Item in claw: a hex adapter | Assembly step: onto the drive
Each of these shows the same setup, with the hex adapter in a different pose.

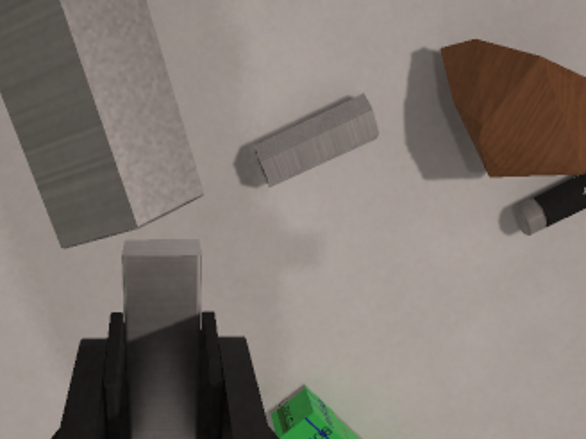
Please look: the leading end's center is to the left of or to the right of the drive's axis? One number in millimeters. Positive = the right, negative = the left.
-4
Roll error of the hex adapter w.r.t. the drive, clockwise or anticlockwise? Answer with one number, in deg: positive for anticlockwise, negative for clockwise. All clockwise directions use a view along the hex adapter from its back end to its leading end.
-21
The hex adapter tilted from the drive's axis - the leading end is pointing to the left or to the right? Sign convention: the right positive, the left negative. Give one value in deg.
18
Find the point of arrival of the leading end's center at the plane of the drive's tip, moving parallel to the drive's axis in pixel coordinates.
(129, 248)

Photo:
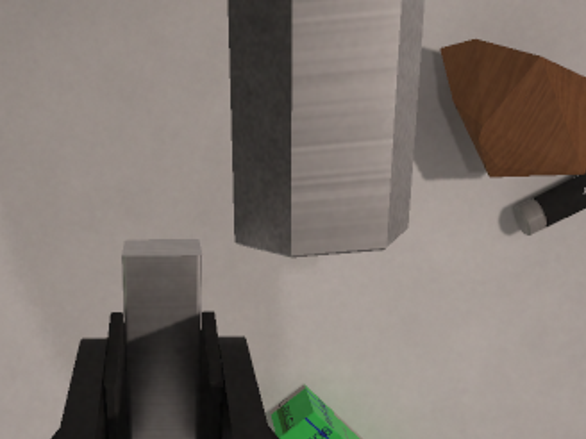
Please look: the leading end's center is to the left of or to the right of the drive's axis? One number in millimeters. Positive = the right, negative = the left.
19
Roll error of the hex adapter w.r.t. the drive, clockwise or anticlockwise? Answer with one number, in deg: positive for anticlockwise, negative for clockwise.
1
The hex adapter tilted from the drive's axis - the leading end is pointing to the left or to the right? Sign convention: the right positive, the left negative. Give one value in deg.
4
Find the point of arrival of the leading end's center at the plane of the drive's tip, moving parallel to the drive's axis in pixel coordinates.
(319, 250)

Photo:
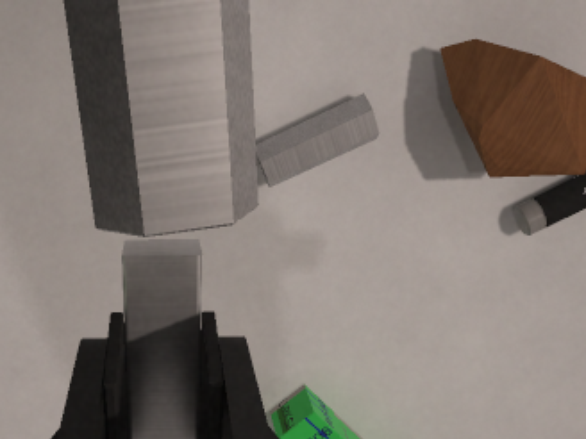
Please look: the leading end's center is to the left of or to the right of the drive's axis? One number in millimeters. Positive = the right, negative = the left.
2
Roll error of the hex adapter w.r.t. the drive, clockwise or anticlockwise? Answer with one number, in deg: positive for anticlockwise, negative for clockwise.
7
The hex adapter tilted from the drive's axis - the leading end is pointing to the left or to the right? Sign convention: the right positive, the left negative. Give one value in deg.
5
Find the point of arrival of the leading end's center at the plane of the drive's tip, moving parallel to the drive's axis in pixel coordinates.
(177, 245)

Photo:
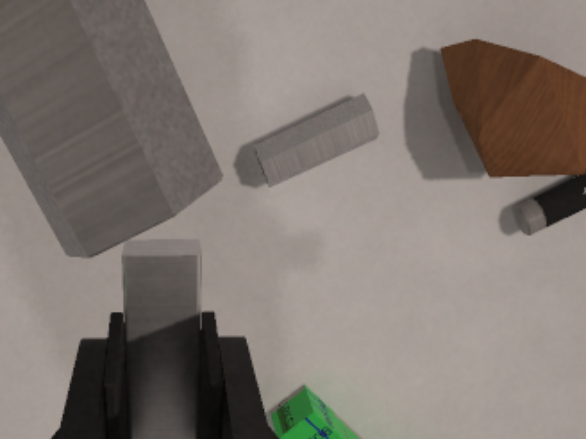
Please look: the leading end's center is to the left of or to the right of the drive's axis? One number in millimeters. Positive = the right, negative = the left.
-2
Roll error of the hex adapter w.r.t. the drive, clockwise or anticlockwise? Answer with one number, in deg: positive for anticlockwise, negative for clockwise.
-8
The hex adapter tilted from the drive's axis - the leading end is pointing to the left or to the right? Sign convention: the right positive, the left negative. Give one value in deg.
26
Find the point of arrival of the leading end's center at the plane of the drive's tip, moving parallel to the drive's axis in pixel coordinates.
(143, 259)

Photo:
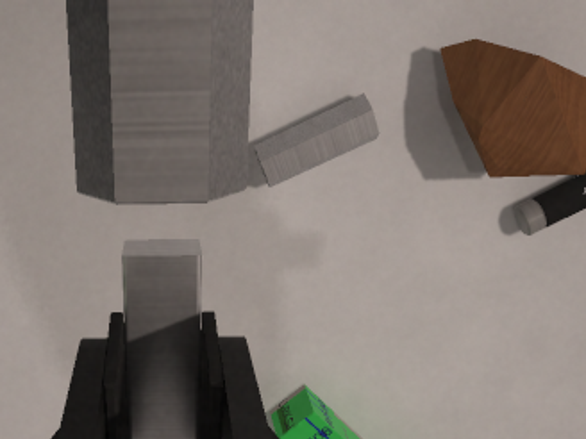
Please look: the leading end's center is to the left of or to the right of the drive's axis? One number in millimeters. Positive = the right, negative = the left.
0
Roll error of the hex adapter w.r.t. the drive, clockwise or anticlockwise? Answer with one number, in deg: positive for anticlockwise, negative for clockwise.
0
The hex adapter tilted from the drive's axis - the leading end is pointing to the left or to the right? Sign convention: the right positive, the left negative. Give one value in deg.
0
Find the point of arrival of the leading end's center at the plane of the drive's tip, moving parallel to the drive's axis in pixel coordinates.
(161, 247)

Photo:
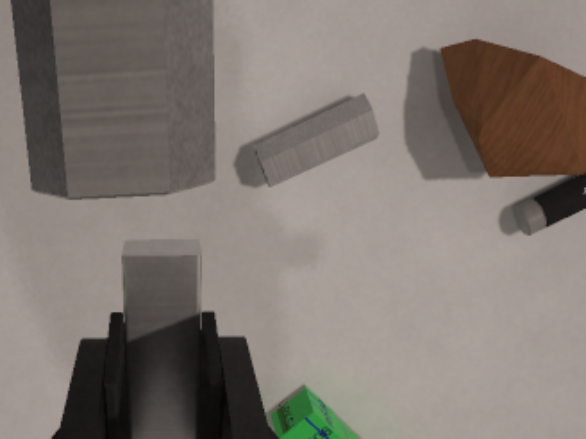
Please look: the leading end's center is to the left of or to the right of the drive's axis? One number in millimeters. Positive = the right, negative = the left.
-4
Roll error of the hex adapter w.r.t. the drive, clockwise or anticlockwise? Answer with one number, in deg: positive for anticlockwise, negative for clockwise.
0
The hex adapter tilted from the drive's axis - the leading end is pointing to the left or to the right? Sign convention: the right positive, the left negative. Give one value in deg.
2
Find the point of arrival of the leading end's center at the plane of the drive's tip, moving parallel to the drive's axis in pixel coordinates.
(125, 261)

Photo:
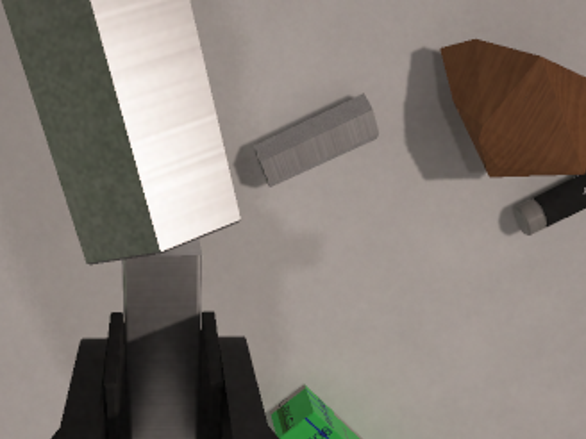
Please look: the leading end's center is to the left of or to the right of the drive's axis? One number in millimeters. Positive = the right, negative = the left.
0
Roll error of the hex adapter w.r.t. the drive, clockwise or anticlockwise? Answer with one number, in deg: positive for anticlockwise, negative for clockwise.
28
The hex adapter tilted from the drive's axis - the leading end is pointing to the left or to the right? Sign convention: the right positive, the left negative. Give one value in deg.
15
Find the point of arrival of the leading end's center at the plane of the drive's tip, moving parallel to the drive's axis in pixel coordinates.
(164, 256)
